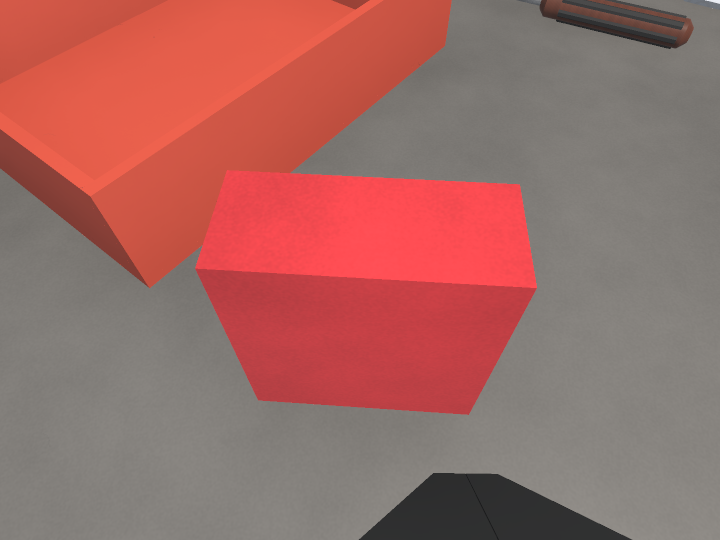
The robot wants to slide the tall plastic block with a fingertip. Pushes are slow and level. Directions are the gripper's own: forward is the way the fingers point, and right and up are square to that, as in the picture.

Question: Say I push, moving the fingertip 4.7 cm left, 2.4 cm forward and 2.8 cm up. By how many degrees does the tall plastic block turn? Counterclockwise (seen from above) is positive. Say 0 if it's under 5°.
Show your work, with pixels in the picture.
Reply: The push goes from (464, 486) to (253, 322).
In the picture, it goes mostly left.
The center of mass is at (366, 311). Projected to the push's height, it's at (366, 322).
The push's line passes below the center of mass.
Pushing left, below the center of mass, turns it clockwise.
Answer: -19
